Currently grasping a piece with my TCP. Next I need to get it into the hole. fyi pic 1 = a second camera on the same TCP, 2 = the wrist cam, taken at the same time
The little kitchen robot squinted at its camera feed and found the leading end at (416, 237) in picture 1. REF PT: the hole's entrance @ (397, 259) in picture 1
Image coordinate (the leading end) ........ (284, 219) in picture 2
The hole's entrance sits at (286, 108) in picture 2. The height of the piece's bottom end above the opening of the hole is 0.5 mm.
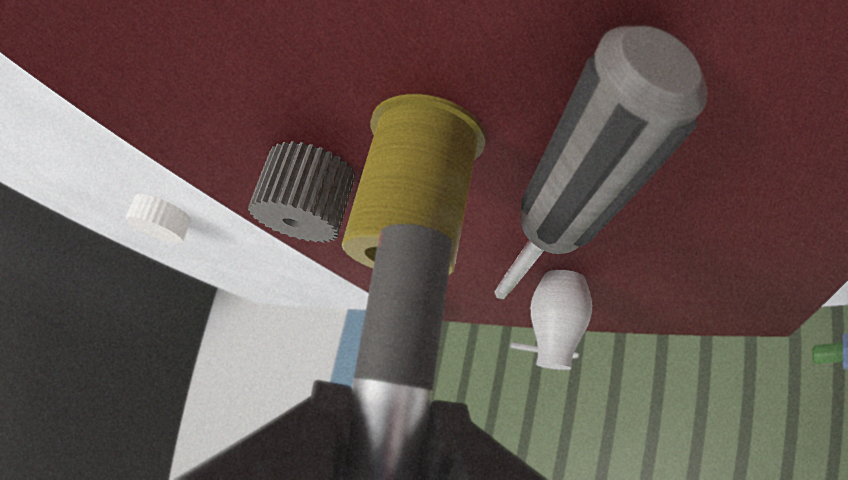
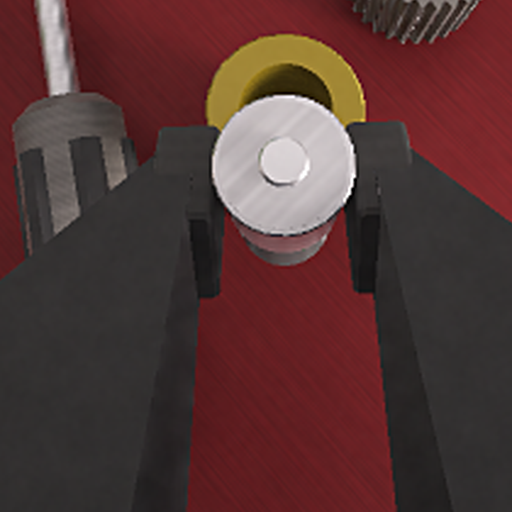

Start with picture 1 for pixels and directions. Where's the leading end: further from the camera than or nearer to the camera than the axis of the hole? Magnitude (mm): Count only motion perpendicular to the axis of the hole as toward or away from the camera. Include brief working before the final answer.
Picture 1: leading end at (416, 237), hole at (397, 259)
Picture 2: leading end at (284, 219), hole at (286, 108)
Let g be the gap along the axis, d the offset away from picture 1's camera, and s the offset to the right in picture 1
s ≈ 2.9 mm
In picture 1 it looks -5.1 mm out along the axis: 0.95 g + 0.3 d = -5.1
In picture 2 it looks -17.5 mm out along the axis: 0.27 g + 0.91 d - 0.33 s = -17.5
Solving: g = 0.4 mm, d = -18.3 mm
Final answer: Nearer, 18.3 mm
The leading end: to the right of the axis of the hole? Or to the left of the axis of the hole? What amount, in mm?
Right, 2.9 mm
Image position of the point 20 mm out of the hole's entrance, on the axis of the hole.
(377, 343)
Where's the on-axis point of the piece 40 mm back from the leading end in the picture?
(383, 446)
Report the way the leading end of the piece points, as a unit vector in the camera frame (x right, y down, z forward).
[0.14, -0.92, 0.36]
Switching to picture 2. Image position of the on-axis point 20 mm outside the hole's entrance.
(294, 71)
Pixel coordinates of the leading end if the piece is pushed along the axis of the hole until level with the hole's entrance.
(284, 220)
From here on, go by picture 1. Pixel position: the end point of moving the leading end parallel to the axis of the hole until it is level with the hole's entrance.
(417, 235)
